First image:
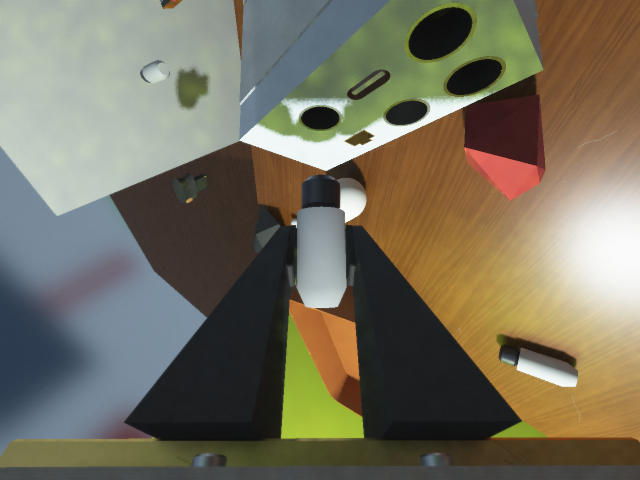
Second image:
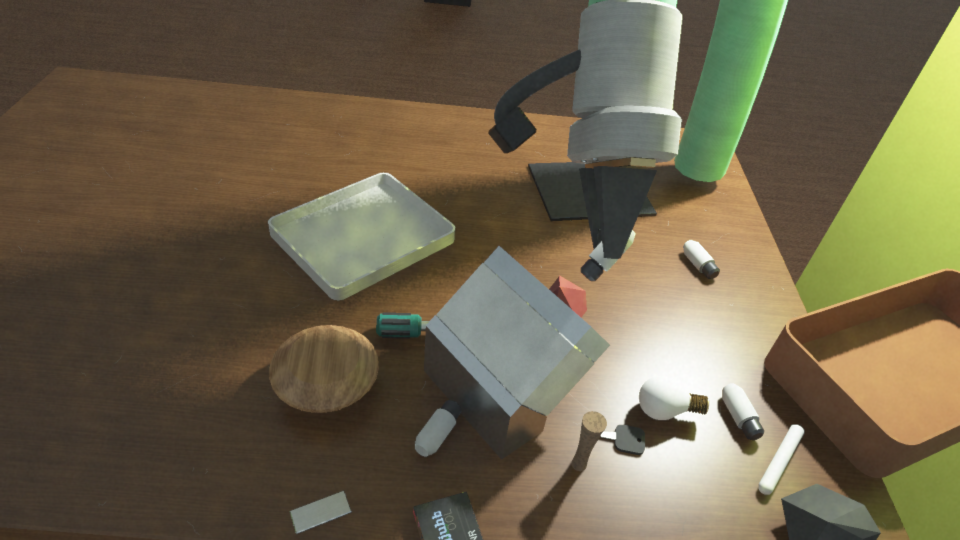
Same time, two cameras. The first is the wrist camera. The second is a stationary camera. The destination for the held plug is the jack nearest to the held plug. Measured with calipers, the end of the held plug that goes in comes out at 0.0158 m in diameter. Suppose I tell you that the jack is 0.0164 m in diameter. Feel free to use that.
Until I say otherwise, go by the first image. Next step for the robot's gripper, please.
It's lined up and straight, so push it straight in.
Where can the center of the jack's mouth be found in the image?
x=320, y=118
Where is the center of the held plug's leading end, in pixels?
x=320, y=179
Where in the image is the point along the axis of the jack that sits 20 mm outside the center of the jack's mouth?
x=320, y=163
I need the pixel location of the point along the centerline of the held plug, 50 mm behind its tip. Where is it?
x=321, y=305
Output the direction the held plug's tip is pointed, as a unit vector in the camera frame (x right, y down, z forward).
[-0.01, -0.99, 0.15]
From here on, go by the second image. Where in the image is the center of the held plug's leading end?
x=585, y=276
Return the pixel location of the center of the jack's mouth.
x=562, y=302
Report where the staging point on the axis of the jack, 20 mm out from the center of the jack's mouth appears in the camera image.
x=579, y=283
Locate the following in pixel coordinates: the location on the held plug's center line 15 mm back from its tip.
x=598, y=262
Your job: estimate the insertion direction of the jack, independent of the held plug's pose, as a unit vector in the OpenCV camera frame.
[-0.67, 0.74, 0.03]
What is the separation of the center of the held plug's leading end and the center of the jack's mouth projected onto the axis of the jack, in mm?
27 mm
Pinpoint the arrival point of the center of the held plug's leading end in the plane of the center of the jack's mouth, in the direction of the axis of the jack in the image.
x=562, y=302
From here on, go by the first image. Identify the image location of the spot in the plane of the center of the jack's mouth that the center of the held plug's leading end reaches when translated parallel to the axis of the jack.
x=320, y=119
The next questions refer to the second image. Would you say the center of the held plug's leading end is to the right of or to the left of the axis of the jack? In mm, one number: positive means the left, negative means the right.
0
